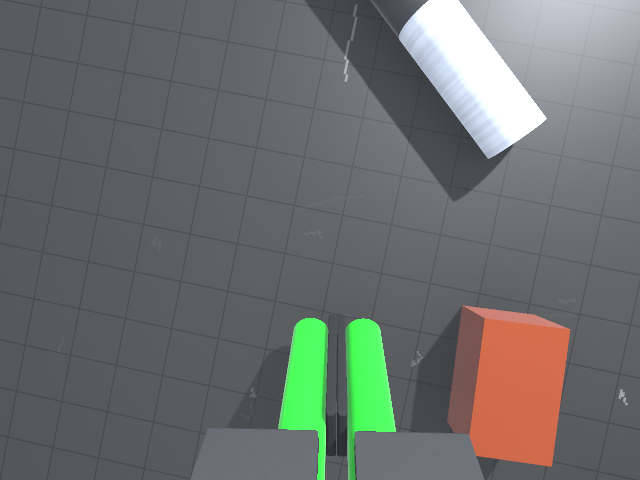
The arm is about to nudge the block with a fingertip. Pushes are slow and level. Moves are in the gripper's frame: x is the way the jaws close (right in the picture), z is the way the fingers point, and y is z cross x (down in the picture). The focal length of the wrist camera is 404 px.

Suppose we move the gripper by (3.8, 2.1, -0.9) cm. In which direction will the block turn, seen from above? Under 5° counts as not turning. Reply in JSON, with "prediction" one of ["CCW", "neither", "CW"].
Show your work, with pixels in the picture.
The push goes from (336, 332) to (480, 422).
In the picture, it goes mostly right.
The center of mass is at (503, 379).
The push's line passes below the center of mass.
Pushing right, below the center of mass, turns it counterclockwise.
Answer: {"prediction": "CCW"}
